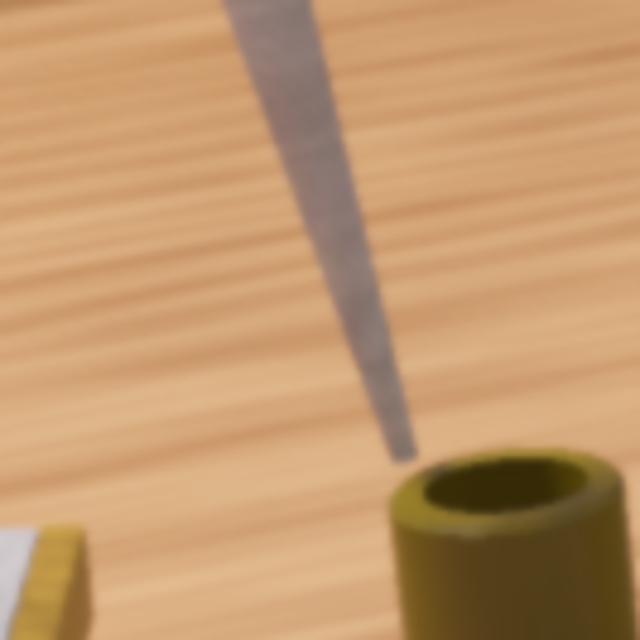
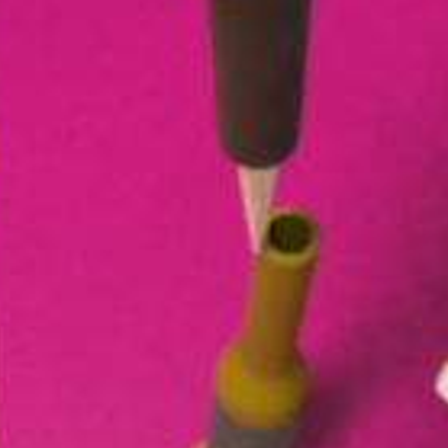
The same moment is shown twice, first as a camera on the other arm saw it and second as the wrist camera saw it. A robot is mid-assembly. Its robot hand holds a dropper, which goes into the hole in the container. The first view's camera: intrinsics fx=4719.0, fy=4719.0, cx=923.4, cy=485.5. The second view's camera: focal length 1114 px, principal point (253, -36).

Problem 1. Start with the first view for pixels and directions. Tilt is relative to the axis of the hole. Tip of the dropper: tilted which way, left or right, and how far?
10° to the right

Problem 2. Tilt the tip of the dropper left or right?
Left

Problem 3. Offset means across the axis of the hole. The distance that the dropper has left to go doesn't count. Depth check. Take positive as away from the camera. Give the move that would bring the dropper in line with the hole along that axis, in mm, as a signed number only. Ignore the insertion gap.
-4.7

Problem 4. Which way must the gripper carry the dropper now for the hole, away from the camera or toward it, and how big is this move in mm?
Toward the camera, 4.7 mm.

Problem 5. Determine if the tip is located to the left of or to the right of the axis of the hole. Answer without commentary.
left
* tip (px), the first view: (405, 459)
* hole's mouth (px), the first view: (505, 485)
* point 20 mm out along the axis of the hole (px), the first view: (462, 88)
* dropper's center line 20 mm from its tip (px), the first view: (291, 80)
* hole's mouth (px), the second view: (289, 234)
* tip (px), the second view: (257, 248)
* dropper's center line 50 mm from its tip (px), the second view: (258, 135)
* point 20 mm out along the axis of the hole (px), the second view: (300, 177)
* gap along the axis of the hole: 0.3 mm
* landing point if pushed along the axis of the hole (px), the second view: (257, 249)
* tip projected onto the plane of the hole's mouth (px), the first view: (405, 464)

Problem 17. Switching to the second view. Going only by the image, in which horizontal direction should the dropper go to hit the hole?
Rightward

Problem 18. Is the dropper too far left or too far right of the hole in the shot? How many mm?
Left, 5.2 mm
